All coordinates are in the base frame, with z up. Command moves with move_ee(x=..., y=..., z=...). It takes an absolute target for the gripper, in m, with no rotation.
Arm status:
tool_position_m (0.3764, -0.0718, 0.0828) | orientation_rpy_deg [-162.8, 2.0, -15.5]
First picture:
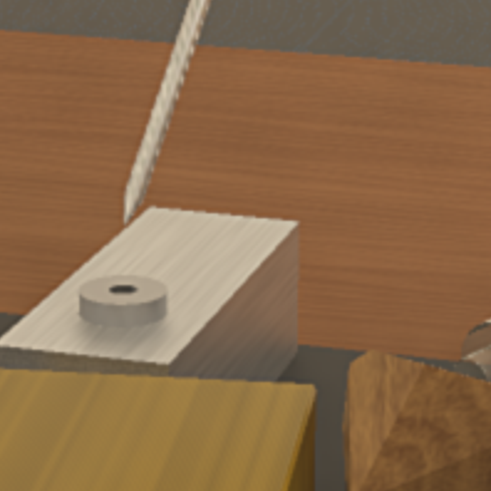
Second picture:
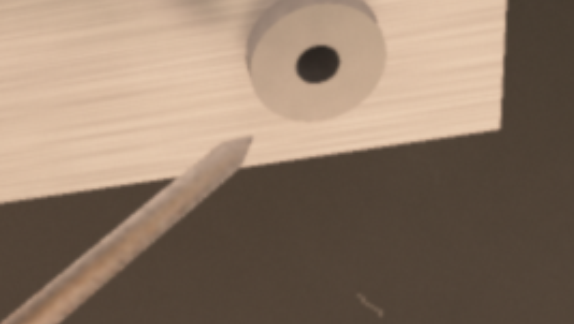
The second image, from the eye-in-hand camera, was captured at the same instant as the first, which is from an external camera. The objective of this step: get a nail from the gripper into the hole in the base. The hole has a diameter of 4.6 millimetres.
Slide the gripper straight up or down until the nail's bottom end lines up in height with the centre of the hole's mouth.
move_ee(x=0.3764, y=-0.0718, z=0.0744)
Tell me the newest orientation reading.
[-162.8, 2.0, -15.5]
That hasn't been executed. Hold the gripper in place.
move_ee(x=0.3764, y=-0.0718, z=0.0828)
